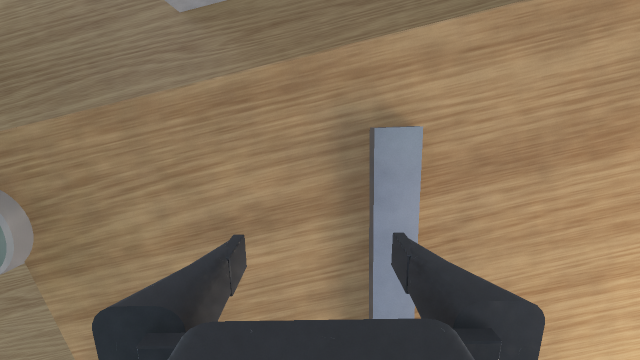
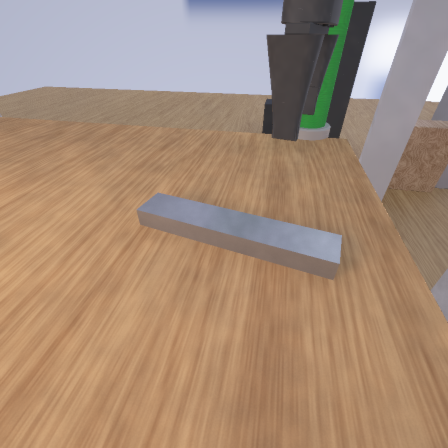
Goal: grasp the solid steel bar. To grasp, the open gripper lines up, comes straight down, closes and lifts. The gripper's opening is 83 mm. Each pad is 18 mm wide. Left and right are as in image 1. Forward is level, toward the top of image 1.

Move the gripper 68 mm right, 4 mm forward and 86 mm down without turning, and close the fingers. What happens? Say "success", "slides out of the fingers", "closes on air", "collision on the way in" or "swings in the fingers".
swings in the fingers
